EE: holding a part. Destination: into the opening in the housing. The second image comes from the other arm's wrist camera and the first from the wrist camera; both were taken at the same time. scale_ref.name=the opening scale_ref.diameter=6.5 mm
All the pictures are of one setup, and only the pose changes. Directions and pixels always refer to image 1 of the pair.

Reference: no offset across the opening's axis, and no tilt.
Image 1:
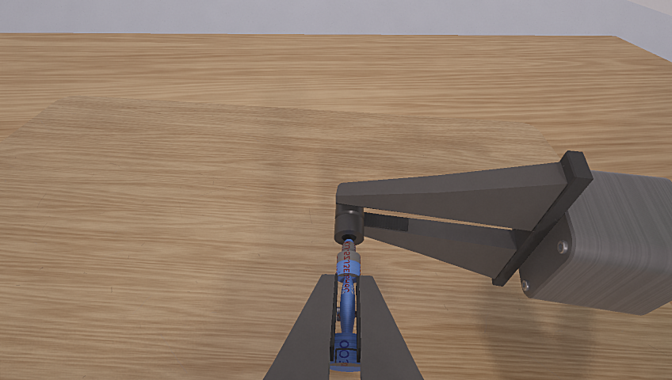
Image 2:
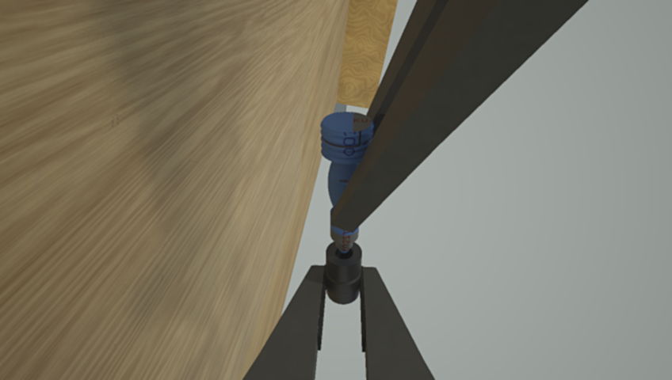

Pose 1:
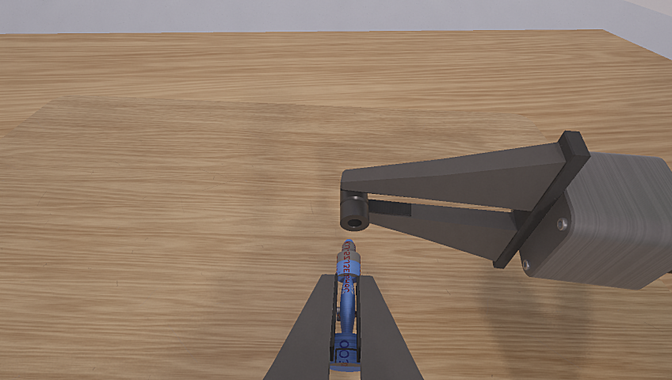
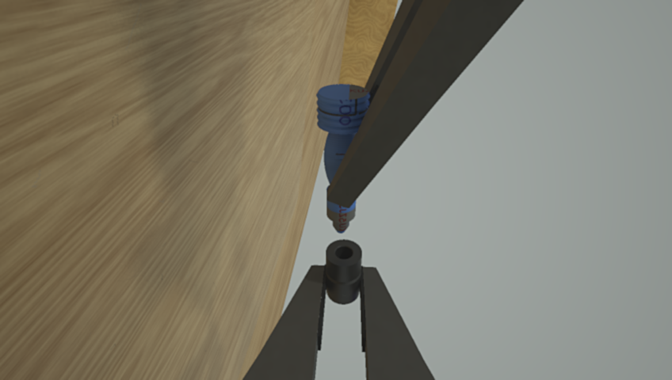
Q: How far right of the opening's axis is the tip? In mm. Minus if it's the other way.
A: -3
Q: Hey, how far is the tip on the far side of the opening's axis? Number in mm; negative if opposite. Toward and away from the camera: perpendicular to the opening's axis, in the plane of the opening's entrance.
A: 1

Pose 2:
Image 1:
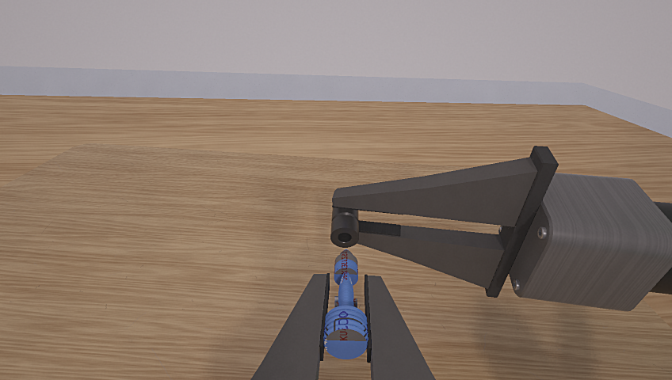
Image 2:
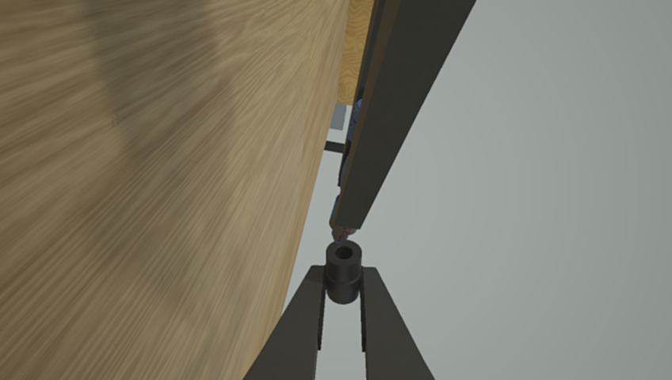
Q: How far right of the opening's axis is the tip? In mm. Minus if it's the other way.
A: 1
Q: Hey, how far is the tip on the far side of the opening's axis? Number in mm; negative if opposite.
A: 2

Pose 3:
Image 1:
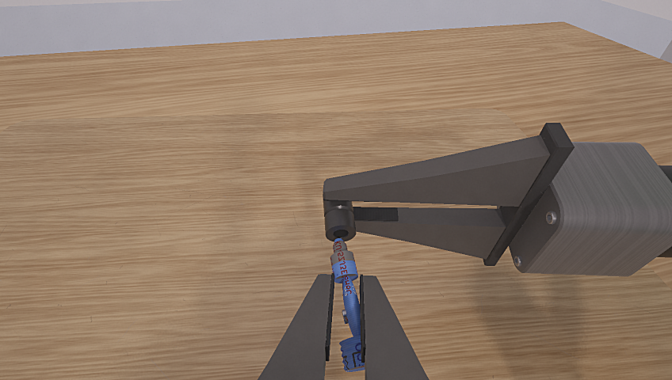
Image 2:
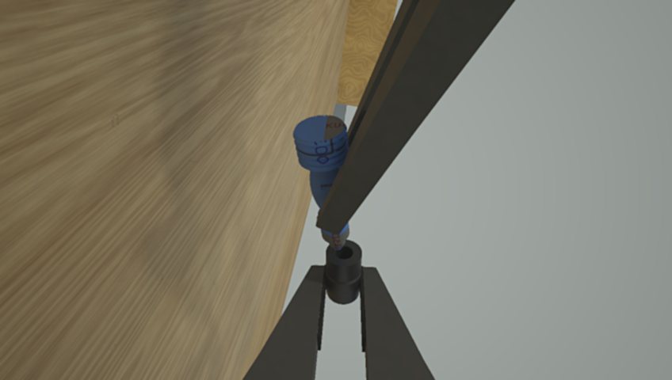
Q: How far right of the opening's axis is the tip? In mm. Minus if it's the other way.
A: -1
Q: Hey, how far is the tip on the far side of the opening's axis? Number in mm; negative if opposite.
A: 2

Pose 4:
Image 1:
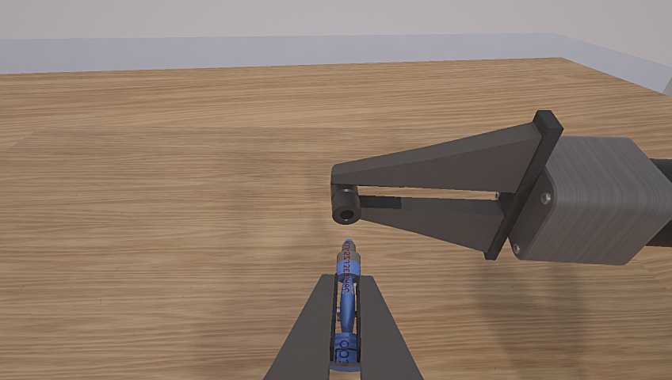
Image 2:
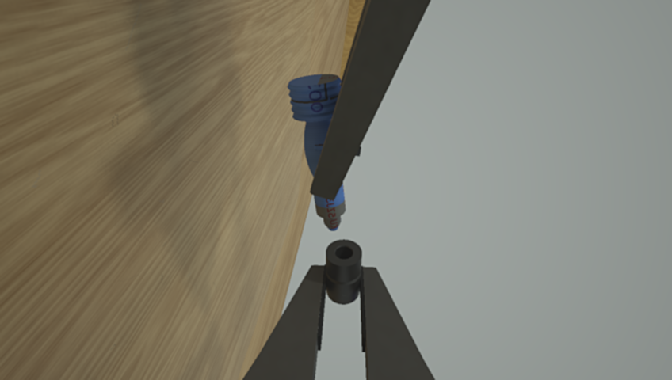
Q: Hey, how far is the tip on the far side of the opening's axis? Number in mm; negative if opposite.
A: 4

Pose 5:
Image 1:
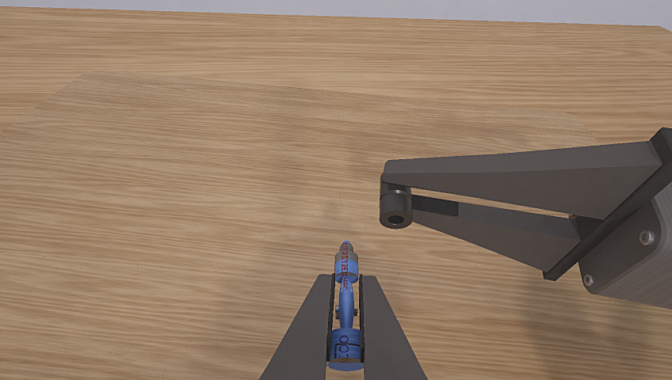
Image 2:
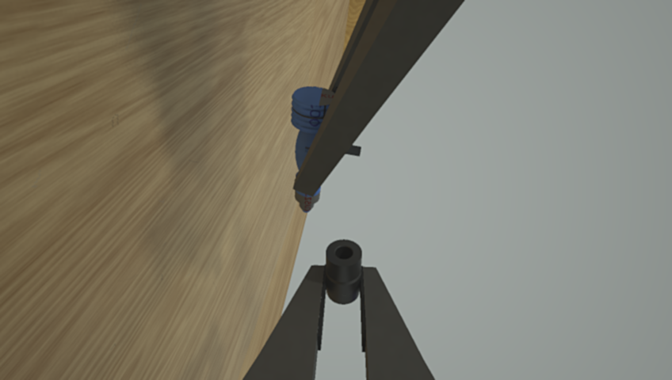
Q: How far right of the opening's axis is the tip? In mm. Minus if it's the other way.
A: -21
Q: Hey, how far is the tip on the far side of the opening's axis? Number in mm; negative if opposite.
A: 16
